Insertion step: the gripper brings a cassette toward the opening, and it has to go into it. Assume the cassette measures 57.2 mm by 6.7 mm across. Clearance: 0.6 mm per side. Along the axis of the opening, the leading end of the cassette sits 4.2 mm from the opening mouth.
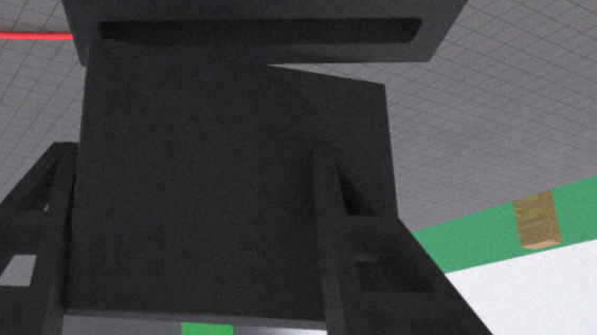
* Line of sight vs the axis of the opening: 55 degrees
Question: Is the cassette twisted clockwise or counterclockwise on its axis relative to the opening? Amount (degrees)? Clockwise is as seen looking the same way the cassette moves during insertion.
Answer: Clockwise, 14 degrees
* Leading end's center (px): (241, 70)
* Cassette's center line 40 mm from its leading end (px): (243, 277)
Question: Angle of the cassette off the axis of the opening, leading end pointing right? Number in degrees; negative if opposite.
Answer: 2
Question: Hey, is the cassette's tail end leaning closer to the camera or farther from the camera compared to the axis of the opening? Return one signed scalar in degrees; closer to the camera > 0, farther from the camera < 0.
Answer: 0
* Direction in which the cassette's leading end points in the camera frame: [0.01, -0.94, 0.35]
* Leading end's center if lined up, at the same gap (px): (260, 52)
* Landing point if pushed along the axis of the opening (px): (240, 51)
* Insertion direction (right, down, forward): [-0.02, -0.94, 0.35]
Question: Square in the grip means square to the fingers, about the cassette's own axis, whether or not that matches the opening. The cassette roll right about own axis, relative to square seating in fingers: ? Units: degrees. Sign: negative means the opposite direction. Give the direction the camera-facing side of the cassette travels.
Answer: 14
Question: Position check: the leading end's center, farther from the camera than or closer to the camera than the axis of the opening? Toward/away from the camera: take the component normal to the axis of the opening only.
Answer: Farther
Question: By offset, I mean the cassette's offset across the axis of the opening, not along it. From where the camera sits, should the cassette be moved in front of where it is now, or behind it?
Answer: in front
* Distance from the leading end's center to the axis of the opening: 6.5 mm
